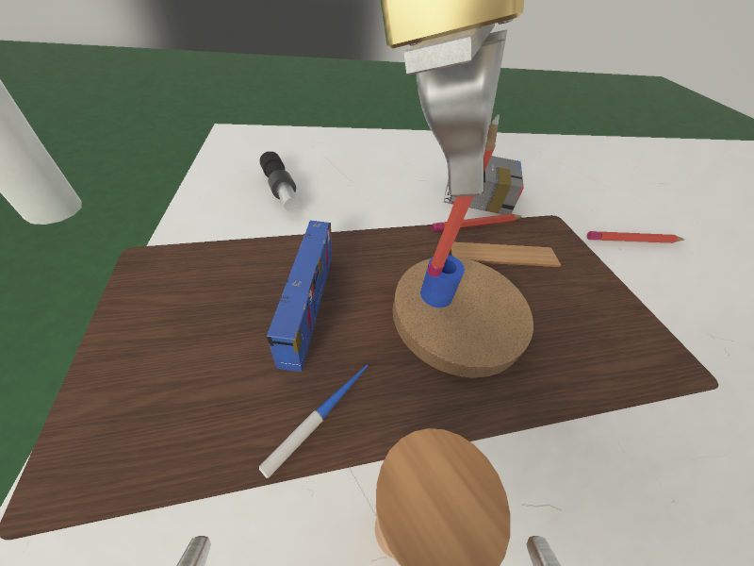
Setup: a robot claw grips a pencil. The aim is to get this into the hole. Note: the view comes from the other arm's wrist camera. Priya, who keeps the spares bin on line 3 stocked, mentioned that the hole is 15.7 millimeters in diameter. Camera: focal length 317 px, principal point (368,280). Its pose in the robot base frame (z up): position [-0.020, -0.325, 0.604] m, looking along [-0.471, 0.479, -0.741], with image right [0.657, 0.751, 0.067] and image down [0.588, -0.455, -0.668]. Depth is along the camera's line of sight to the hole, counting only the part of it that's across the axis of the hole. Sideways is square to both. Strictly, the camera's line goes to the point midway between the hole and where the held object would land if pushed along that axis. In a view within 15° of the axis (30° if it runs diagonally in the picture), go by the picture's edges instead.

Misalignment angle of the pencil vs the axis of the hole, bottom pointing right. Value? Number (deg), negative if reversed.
-3

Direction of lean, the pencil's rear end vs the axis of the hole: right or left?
Right

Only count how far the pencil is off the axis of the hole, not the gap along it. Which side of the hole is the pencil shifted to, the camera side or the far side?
The camera side, 14 mm.

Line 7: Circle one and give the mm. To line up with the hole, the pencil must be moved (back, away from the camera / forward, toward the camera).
Back, away from the camera, 14 mm

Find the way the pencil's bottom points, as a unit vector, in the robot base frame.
[-0.10, 0.08, -0.99]

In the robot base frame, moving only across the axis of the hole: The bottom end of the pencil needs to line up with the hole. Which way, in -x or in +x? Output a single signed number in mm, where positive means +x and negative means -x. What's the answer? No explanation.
0

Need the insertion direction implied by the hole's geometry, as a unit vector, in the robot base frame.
[0.00, 0.00, -1.00]

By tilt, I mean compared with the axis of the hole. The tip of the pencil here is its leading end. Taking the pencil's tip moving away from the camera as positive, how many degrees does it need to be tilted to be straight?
-6°

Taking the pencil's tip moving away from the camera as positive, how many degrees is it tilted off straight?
6°

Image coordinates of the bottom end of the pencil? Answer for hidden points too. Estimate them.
(433,272)

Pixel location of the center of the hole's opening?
(446,266)

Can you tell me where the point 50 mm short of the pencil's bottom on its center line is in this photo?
(453,223)

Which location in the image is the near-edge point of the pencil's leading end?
(432,276)

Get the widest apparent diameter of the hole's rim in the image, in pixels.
21 px

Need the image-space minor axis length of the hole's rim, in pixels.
14 px

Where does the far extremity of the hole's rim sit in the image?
(448,259)

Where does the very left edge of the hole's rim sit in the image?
(436,263)

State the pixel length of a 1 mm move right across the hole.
1.3

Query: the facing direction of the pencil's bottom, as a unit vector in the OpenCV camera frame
[-0.07, 0.57, 0.82]

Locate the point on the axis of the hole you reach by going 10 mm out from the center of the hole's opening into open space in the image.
(449,256)

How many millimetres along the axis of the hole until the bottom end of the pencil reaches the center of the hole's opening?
3 mm

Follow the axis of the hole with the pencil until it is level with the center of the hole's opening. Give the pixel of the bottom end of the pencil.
(432,275)
